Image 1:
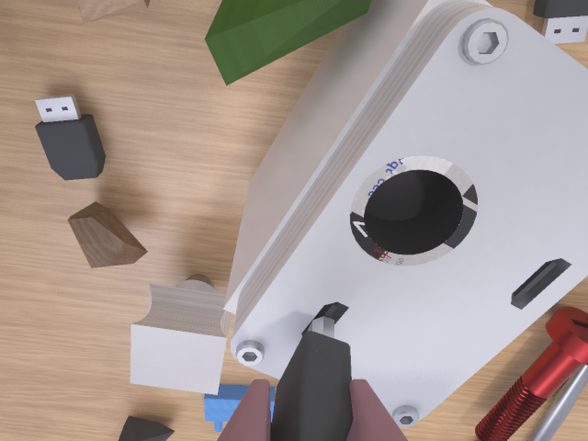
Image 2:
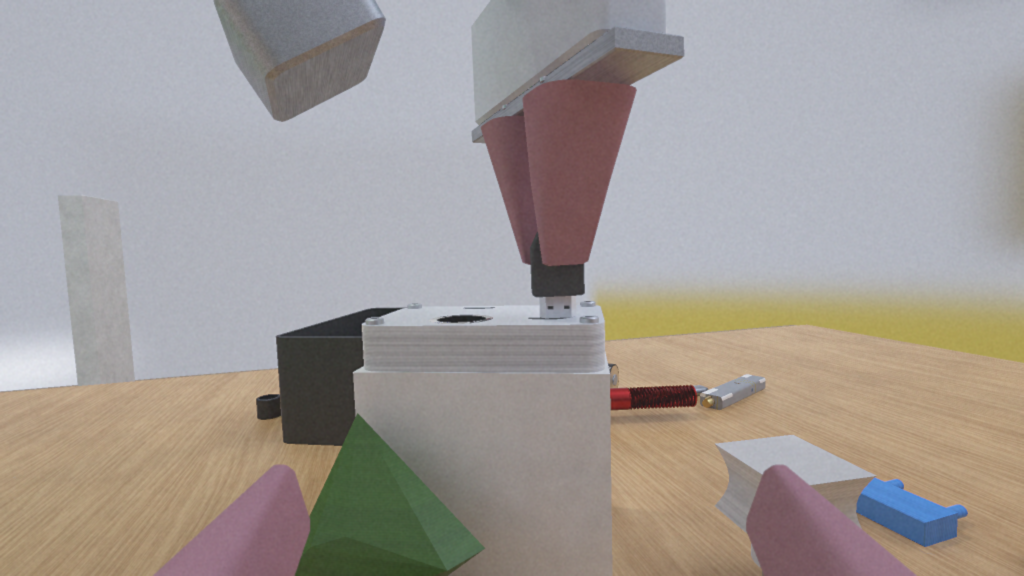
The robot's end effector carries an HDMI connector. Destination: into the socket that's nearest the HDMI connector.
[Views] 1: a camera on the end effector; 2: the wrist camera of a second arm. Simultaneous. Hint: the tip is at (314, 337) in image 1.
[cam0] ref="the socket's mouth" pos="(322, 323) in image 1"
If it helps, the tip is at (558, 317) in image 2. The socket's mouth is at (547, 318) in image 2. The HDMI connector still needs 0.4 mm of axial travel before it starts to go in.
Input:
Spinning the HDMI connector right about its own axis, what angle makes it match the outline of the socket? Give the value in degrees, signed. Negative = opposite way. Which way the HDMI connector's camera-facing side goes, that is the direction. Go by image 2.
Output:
-10

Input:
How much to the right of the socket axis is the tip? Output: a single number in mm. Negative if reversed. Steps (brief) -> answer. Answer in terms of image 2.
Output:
Tip at (558, 317), socket at (547, 318)
Gap along the axis ≈ 0.4 mm
Pushed straight in, it lands at (558, 318)
Its miss has a component of 11.2 px right
Scale that way ≈ 2.6 px/mm
Offset = 11.2 / 2.6 = 4.3 mm
Final answer: 4.3

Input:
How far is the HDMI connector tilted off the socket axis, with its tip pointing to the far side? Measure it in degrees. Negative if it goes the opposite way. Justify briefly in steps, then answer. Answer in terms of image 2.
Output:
If it were straight, the HDMI connector would be seen about 82° from end-on
It's seen about 77° from end-on
Its back end leans 82 - 77 = 5° to the near side, so its tip points to the far side
Final answer: 5

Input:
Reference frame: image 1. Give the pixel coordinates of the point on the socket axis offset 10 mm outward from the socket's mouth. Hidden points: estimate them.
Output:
(324, 357)

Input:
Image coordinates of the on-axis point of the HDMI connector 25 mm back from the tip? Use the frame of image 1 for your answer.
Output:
(308, 430)

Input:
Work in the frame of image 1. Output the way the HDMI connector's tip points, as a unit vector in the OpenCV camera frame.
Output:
[0.08, -0.47, 0.88]

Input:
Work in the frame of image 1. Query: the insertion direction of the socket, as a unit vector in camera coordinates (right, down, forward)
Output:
[0.01, -0.51, 0.86]

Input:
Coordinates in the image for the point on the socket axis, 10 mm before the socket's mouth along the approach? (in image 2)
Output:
(546, 292)

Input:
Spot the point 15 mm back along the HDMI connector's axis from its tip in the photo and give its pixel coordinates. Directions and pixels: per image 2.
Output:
(557, 278)

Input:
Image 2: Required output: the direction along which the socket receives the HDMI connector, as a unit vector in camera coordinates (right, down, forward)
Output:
[0.03, 1.00, 0.09]

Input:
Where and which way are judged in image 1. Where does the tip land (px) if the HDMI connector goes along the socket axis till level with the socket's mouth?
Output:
(313, 336)
